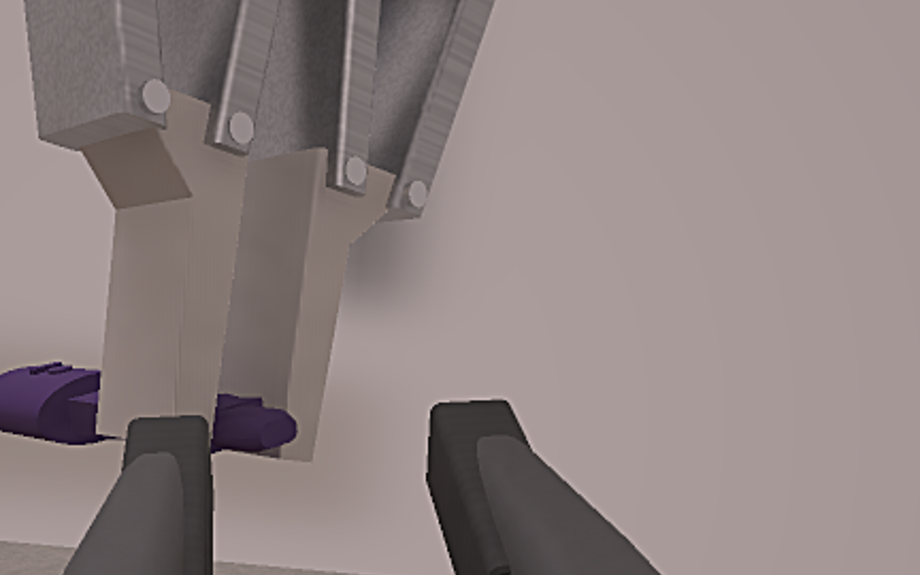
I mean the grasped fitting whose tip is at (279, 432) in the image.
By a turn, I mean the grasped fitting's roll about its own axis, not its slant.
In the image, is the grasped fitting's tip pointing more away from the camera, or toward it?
Toward

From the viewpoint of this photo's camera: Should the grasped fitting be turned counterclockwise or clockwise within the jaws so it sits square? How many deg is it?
Clockwise, 20 deg

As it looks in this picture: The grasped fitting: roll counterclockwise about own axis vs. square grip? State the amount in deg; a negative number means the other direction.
20

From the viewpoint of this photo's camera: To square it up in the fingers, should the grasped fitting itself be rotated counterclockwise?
No
